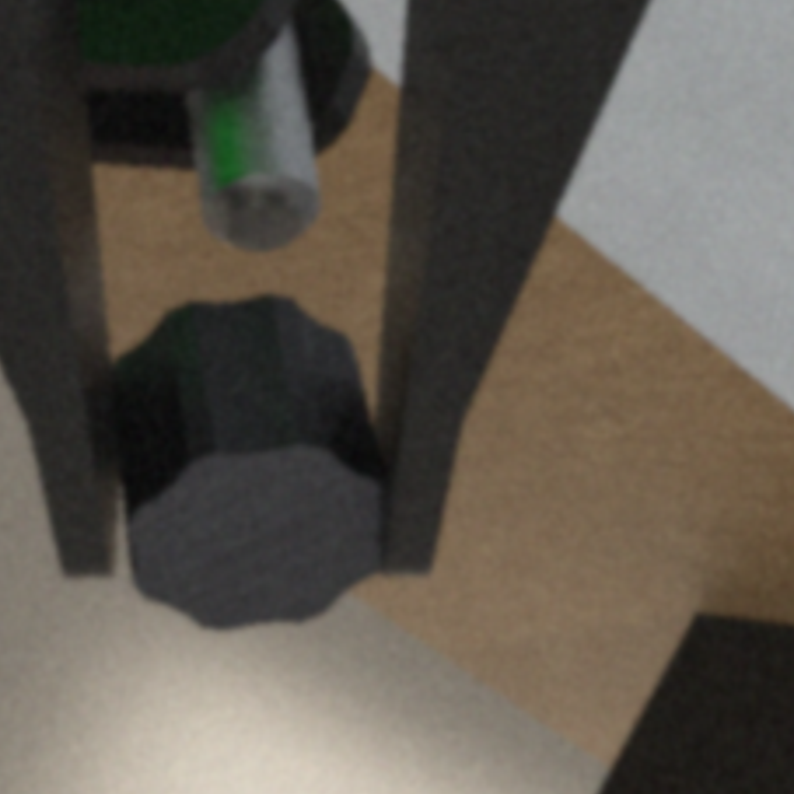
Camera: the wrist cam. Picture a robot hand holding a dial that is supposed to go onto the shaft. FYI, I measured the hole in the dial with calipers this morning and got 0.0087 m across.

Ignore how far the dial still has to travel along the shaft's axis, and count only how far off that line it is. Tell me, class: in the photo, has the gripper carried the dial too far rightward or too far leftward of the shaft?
It has carried it too far leftward.
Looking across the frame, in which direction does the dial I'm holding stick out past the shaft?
To the left.
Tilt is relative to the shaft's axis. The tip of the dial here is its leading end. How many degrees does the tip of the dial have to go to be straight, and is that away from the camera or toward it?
15.4°, toward the camera
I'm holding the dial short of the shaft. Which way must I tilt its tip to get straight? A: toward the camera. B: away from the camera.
A
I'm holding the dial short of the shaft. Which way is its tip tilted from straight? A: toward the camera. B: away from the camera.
B
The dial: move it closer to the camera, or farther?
Closer
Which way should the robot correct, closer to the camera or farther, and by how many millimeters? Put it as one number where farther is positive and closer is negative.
-7 mm
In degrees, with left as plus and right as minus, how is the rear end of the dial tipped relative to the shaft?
-2.3°
